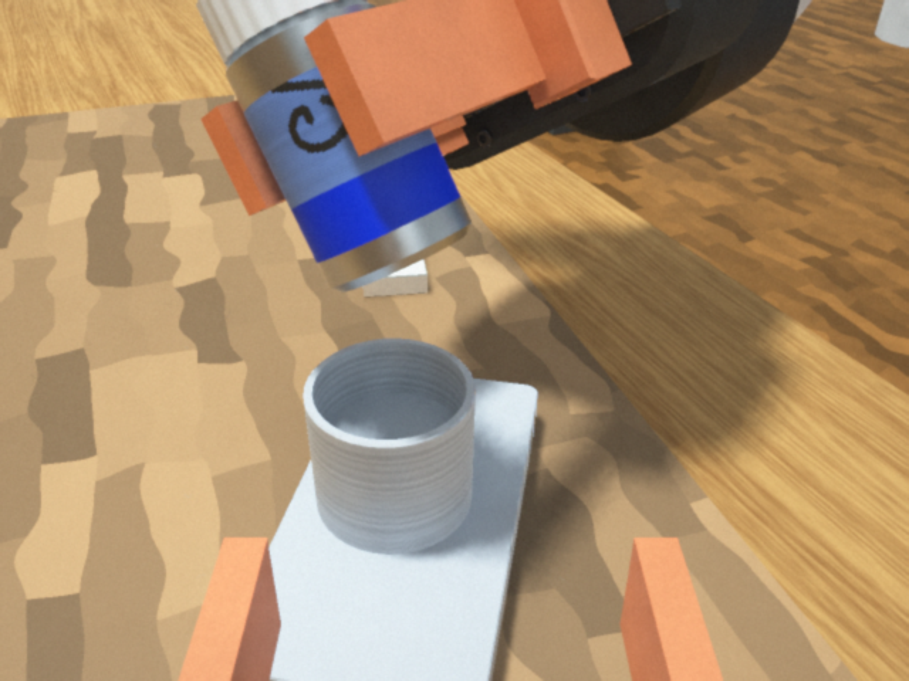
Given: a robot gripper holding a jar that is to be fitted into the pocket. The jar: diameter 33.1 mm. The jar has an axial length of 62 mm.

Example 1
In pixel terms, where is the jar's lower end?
(404, 262)
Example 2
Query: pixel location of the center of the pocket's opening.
(389, 387)
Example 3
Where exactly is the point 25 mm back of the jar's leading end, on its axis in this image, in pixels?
(352, 152)
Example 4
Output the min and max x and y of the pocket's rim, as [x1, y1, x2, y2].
[312, 342, 466, 439]
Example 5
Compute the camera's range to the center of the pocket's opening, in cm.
19.8 cm
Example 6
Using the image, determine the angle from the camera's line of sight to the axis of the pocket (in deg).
51
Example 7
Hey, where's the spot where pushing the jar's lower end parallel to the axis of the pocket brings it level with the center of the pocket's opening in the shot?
(407, 396)
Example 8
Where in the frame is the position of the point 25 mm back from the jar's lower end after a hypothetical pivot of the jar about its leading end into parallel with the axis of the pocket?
(401, 150)
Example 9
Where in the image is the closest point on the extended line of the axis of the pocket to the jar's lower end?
(384, 254)
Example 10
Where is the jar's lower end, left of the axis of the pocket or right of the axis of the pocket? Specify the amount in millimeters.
4.2 mm right
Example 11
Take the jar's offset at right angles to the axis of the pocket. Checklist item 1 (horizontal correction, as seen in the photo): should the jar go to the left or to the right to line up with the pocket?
Left
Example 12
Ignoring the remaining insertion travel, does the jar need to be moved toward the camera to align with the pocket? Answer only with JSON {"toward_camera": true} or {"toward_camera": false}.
{"toward_camera": false}
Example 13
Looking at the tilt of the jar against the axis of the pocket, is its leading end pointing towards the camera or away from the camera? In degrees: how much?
26° towards
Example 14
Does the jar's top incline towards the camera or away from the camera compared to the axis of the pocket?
away
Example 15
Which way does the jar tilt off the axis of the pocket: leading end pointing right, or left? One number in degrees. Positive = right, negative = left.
+23
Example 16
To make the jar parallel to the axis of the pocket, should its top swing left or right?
right
